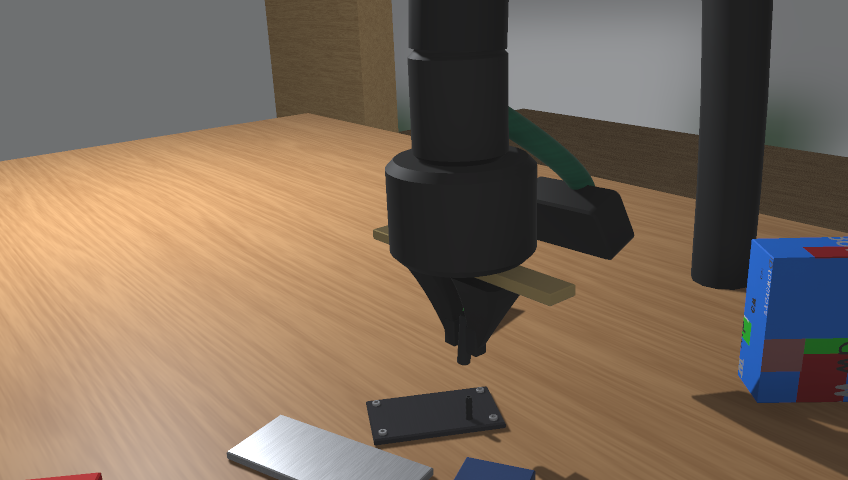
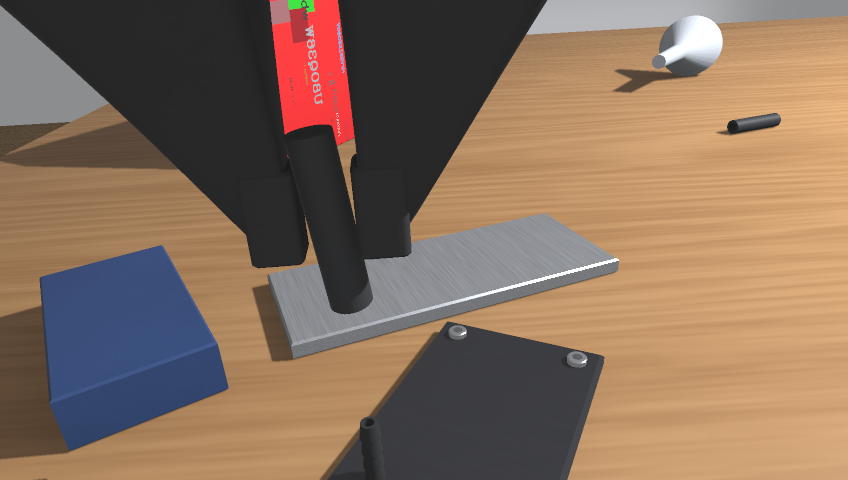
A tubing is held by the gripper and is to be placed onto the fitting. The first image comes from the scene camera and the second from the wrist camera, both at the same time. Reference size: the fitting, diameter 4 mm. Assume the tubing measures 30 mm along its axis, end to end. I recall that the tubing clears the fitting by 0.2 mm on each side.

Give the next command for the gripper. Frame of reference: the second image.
Swing the tubing's tail end 6° to the right, pivoting on its bottom. Shift the tubing 0.37 cm toward the viewer. Then guide it straight on.
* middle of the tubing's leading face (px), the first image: [463, 362]
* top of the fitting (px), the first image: [468, 396]
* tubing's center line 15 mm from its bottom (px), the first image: [465, 338]
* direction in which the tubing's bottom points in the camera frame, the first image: [-0.03, 0.91, 0.41]
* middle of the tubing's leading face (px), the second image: [352, 302]
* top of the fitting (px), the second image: [368, 422]
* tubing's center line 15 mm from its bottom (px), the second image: [331, 222]
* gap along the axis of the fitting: 2.31 cm
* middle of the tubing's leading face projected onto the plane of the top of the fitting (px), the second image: [365, 408]
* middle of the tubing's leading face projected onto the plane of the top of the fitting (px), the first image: [464, 399]
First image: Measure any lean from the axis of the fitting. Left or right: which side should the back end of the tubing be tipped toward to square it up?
Left
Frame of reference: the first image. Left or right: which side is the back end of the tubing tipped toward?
Right
